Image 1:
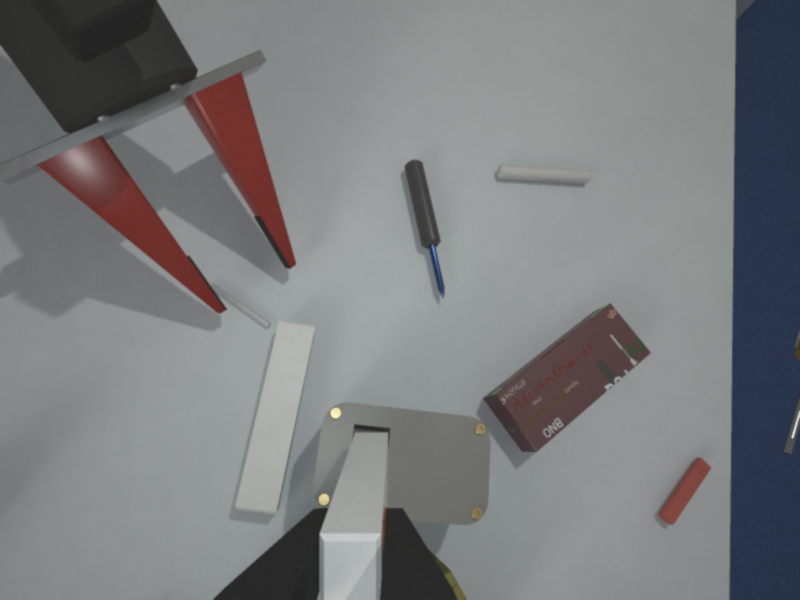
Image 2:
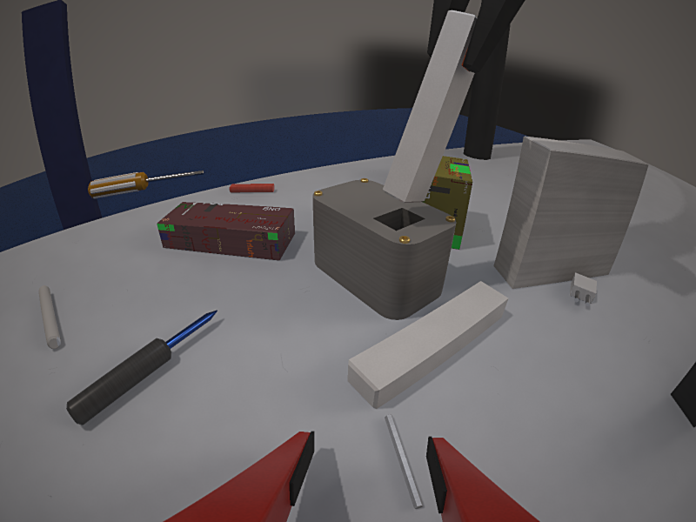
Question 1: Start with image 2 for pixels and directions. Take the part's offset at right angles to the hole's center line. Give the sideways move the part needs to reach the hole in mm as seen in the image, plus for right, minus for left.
-0.8 mm
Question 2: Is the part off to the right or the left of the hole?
It's off to the right.
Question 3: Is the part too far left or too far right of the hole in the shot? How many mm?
Right, 0.8 mm
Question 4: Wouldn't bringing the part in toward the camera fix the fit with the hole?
Yes
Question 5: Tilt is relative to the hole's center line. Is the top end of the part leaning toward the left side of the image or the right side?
Right side
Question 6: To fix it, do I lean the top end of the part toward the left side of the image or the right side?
Left side
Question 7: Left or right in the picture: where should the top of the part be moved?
Left
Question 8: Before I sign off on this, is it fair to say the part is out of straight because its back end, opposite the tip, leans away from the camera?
Yes
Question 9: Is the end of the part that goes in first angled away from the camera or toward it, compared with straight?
toward
